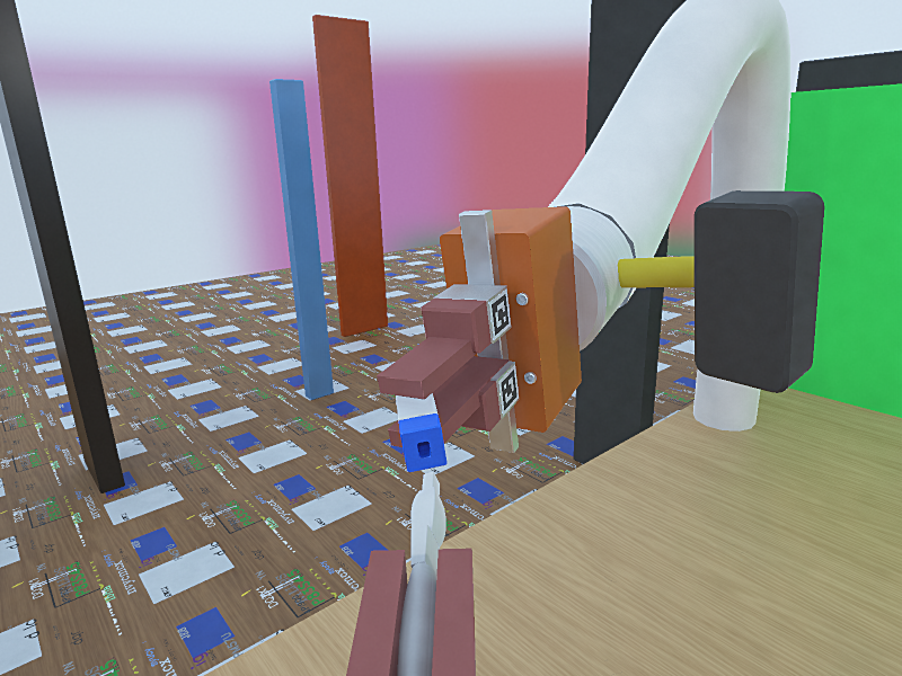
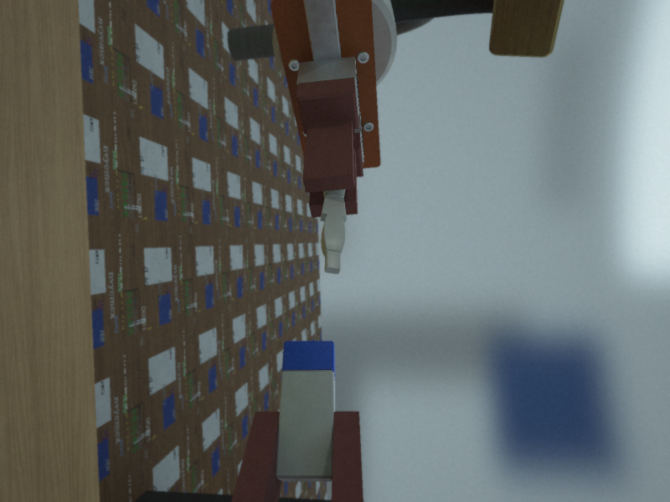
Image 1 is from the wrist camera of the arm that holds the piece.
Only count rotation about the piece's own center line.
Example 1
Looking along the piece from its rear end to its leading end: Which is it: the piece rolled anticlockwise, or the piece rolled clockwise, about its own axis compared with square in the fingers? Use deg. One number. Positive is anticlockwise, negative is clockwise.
19
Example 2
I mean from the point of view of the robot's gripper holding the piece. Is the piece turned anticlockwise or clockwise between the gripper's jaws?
Anticlockwise
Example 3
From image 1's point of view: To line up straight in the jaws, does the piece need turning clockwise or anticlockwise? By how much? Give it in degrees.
Clockwise, 19°
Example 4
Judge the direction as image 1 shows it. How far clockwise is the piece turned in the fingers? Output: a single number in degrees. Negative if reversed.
-19
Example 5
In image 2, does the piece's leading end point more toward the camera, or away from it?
Toward
